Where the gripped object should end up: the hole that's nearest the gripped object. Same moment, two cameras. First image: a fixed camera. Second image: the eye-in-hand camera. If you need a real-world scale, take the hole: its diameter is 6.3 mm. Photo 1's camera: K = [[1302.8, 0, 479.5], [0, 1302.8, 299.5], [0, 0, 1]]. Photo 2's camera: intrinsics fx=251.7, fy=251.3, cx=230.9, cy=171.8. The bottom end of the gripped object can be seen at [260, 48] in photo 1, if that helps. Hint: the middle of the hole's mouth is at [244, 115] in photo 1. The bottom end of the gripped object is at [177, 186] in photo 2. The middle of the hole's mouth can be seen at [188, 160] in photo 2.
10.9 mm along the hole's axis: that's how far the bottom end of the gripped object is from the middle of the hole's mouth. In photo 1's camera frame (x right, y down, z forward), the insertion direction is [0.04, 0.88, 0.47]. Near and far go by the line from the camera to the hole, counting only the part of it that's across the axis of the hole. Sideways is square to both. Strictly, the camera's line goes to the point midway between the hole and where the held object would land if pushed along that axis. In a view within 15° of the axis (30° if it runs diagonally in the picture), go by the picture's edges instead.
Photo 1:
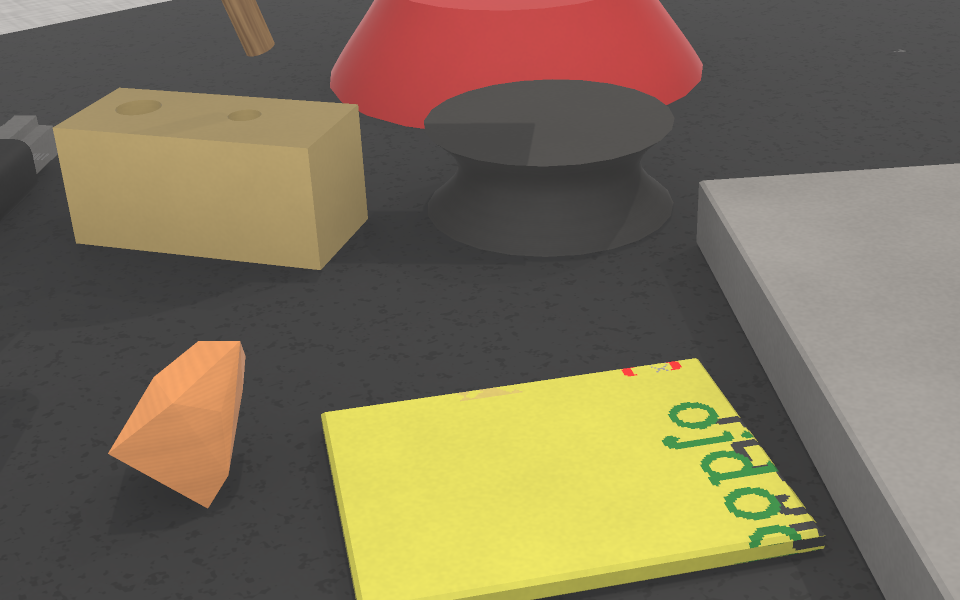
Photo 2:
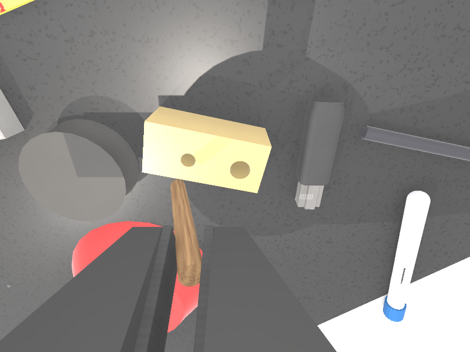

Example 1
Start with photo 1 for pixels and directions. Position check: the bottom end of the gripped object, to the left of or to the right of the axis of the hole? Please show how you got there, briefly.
Leading end at [260, 48], hole at [244, 115]
Gap along the axis ≈ 10.9 mm
Pushed straight in, it lands at [267, 104]
Its miss has a component of 23.8 px to the right
Scale that way ≈ 5.36 px/mm
Offset = 23.8 / 5.36 = 4.4 mm
So: Right
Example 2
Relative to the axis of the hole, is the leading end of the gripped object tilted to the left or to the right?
Right
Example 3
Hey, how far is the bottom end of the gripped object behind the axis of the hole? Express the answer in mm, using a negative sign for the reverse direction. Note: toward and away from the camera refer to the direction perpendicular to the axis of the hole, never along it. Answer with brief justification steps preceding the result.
Photo 1: leading end at [260, 48], hole at [244, 115]
Photo 2: leading end at [177, 186], hole at [188, 160]
Let g be the gap along the axis, d the offset away from photo 1's camera, and s the offset to the right in photo 1
s ≈ 4.4 mm
In photo 1 it looks 11.9 mm out along the axis: 0.95 g + 0.33 d = 11.9
In photo 2 it looks -0.3 mm across the axis (right is positive): 0.62 d - 0.78 s = -0.3
Solving: g = 10.8 mm, d = 5.1 mm
So: 5.1
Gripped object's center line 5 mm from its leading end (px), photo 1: [249, 24]
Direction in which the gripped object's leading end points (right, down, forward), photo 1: [0.31, 0.77, 0.55]
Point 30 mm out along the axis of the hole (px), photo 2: [173, 201]
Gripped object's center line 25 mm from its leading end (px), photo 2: [182, 216]
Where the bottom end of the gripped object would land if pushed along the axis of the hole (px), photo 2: [182, 173]
